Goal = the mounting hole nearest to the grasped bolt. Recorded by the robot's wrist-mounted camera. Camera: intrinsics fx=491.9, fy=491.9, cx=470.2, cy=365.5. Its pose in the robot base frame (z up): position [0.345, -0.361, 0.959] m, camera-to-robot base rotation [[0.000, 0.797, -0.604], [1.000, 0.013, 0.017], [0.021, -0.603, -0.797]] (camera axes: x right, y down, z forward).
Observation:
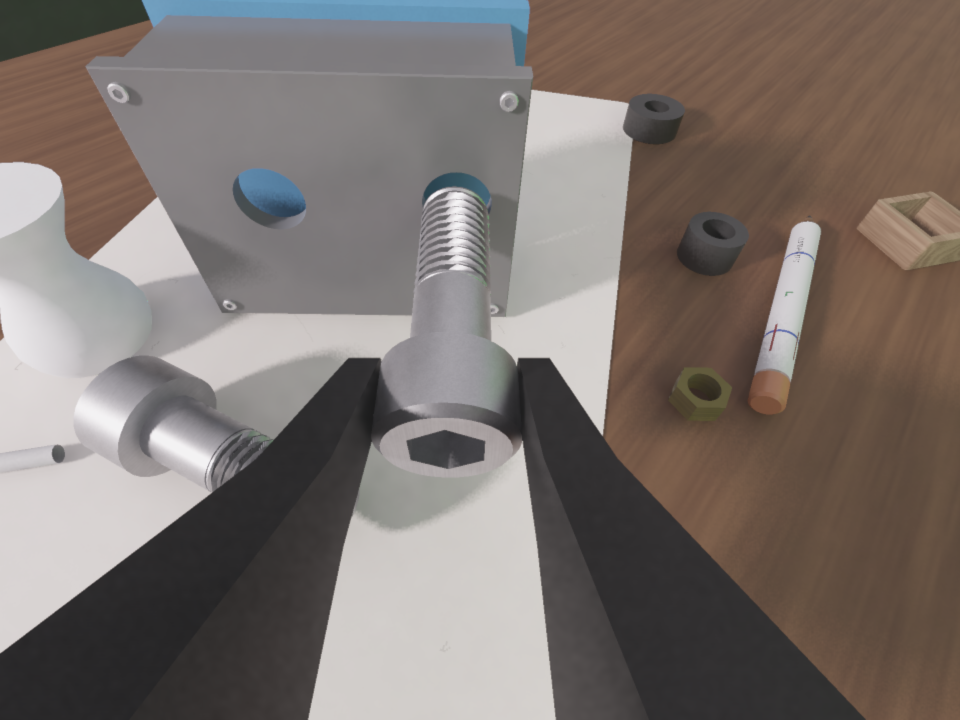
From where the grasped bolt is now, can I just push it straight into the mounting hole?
Yes. It's lined up and straight, so push it straight in.
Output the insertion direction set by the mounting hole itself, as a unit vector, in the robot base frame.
[-1.00, 0.00, 0.00]
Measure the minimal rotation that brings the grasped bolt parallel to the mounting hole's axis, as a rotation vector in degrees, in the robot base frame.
[0, -1, 0]
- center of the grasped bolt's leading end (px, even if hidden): (455, 214)
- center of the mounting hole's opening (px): (456, 204)
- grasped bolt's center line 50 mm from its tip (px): (450, 347)
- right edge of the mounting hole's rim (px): (491, 205)
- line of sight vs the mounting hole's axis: 35°
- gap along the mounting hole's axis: 5.0 mm
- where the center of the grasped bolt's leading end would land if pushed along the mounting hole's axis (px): (455, 204)
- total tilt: 1°
